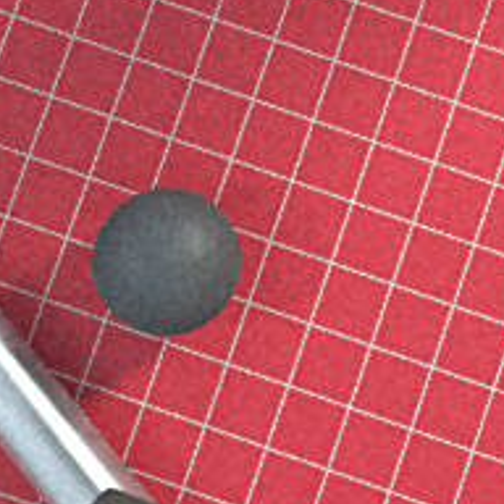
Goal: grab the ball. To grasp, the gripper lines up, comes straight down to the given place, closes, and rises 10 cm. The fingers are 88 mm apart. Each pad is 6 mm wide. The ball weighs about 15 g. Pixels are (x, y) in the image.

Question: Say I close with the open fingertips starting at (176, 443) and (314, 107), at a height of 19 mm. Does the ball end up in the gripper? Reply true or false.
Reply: false
